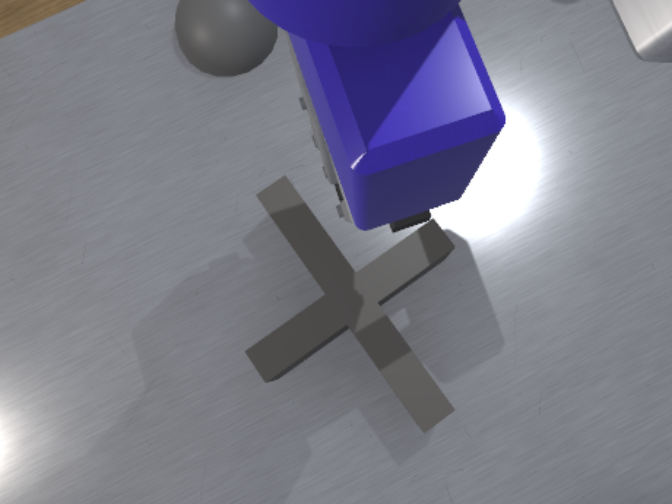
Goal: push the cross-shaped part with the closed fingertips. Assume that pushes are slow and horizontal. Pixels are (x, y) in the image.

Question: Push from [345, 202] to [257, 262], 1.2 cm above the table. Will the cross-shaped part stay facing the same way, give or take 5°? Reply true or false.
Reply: false

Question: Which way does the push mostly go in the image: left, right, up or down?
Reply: left
